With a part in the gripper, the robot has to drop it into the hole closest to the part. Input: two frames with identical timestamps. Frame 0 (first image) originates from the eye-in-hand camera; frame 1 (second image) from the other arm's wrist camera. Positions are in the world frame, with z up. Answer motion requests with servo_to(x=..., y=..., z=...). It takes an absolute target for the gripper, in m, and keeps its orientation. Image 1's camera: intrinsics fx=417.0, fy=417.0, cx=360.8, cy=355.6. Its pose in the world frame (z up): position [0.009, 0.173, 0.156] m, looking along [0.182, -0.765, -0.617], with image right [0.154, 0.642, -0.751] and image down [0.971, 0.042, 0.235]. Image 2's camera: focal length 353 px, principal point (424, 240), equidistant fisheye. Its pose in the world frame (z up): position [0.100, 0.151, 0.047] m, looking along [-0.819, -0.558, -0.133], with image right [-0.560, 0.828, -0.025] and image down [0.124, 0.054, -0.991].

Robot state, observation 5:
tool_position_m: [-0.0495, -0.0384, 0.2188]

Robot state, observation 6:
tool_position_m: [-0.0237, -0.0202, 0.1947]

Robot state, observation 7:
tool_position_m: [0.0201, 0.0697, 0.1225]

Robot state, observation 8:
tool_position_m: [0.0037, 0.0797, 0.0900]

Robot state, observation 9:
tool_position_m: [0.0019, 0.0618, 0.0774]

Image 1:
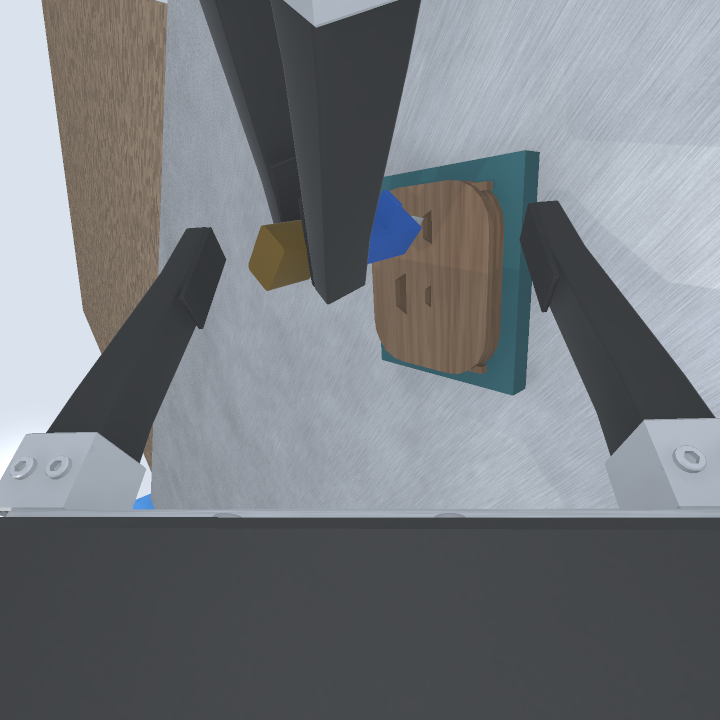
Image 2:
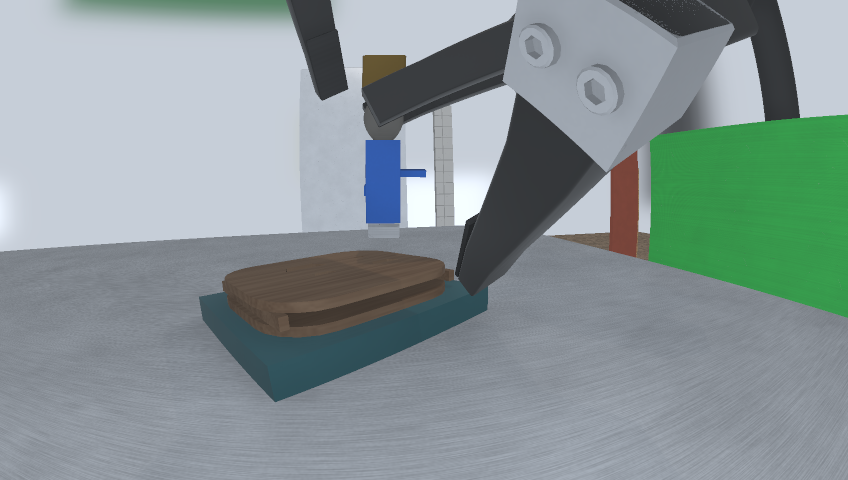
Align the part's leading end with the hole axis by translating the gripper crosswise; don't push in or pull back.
servo_to(x=0.0021, y=0.0608, z=0.0774)
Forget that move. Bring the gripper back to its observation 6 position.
servo_to(x=-0.0237, y=-0.0202, z=0.1947)
